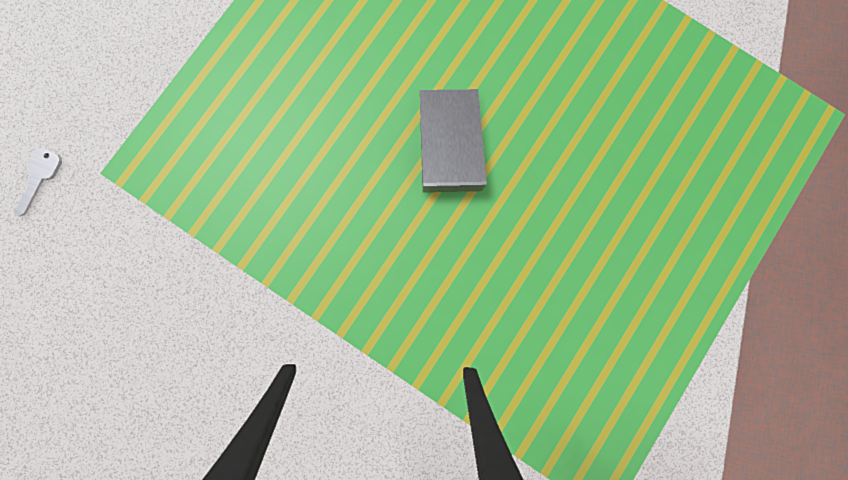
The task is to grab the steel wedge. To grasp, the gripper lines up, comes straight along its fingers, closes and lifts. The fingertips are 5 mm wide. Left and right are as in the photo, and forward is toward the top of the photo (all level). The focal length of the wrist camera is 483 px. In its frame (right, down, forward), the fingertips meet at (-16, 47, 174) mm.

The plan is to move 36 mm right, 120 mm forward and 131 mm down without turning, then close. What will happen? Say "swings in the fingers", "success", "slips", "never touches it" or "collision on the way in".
never touches it

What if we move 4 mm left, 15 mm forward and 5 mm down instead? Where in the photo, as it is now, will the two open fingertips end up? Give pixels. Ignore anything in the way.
(290, 326) and (451, 329)

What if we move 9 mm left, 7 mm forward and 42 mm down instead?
(299, 337) and (433, 339)
